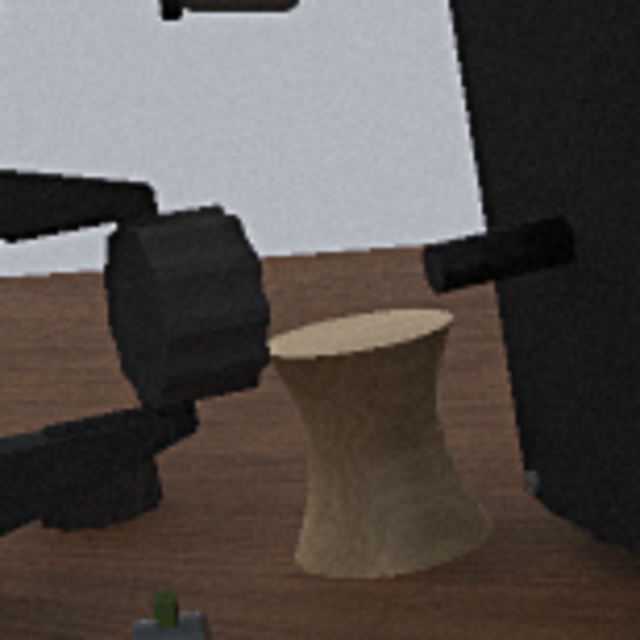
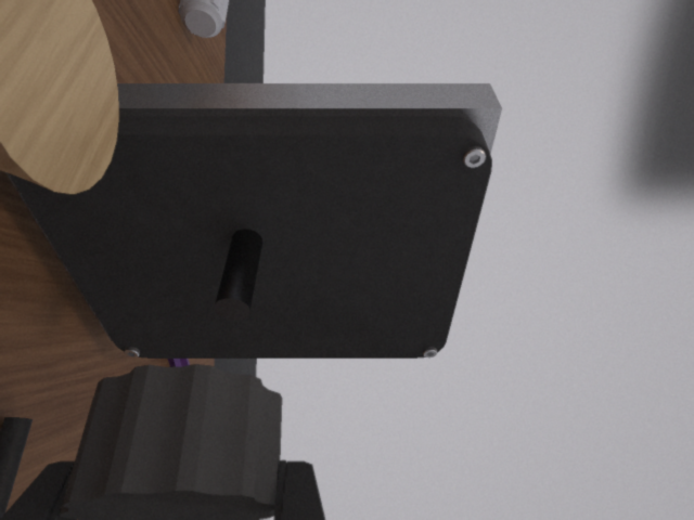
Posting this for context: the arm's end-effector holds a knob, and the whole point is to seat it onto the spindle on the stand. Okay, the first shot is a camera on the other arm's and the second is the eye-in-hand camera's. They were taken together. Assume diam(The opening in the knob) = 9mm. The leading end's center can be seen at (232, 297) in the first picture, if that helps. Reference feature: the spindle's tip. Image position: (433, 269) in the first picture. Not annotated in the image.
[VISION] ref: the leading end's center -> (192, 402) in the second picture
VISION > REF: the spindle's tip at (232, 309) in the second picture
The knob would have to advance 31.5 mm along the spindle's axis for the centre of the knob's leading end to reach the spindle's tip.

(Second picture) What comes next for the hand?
Swing the knob's tail end 5.1 degrees to the left and 5.6 degrees nearer to the camera, pivoting on its leading end. Move the knob 3.6 mm to the right and 12.8 mm further from the camera. Then push it straight on.
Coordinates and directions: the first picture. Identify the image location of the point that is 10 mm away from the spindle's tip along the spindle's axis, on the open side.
(377, 282)
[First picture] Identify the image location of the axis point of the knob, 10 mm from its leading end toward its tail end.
(177, 307)
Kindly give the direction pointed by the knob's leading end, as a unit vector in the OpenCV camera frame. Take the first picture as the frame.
[0.87, -0.15, 0.47]
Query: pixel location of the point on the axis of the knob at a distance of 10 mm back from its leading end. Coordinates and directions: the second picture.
(182, 461)
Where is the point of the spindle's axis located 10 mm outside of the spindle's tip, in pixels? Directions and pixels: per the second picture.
(224, 343)
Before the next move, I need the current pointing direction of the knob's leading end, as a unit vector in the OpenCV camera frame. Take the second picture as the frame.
[-0.05, -0.79, 0.61]
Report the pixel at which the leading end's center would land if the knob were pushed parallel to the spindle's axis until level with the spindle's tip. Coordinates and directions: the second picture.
(224, 272)
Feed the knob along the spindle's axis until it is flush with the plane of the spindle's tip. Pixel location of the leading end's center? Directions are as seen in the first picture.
(403, 259)
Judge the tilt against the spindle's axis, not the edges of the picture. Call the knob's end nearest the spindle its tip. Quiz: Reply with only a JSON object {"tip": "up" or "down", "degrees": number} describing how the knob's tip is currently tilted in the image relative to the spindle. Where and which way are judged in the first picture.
{"tip": "down", "degrees": 1.9}
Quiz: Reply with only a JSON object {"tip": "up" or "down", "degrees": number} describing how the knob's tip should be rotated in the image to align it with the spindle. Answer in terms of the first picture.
{"tip": "up", "degrees": 1.9}
